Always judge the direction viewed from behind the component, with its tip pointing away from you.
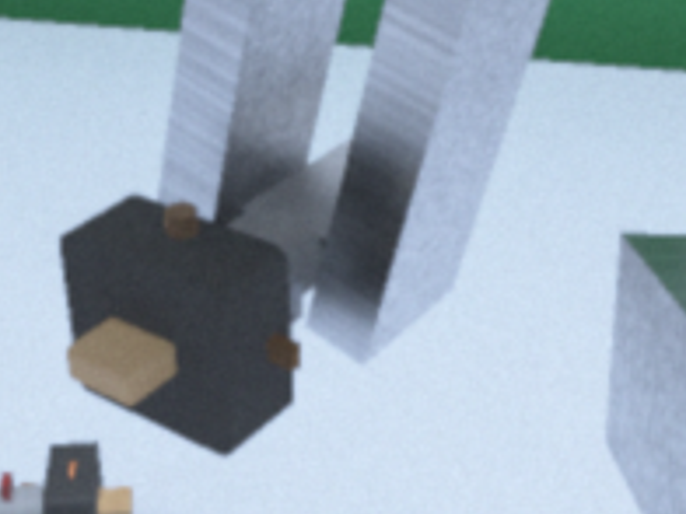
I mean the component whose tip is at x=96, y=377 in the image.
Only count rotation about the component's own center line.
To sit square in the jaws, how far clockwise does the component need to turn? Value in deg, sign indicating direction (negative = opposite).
-16
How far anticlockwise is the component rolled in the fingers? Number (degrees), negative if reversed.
-16
